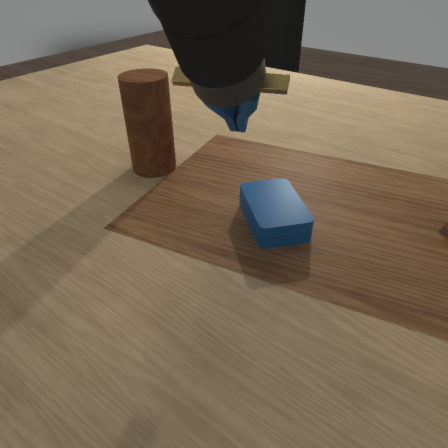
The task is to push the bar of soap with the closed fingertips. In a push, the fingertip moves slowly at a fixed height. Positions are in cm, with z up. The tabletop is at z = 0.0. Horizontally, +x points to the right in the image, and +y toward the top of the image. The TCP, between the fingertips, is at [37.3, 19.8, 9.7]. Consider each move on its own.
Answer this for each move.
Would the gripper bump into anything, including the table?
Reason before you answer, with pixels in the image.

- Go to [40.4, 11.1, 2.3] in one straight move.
Path of the gripper's tip: [239, 120] to [278, 247]
Height above the table: 9.7 cm to 2.3 cm
Nothing is in the way.
Answer: No.

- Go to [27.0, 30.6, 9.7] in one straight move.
Path of the gripper's tip: [239, 120] to [145, 84]
Height above the table: 9.7 cm to 9.7 cm
After 10.4 cm, a finger hits the wooden cylinder at [163, 83].
Answer: Yes.
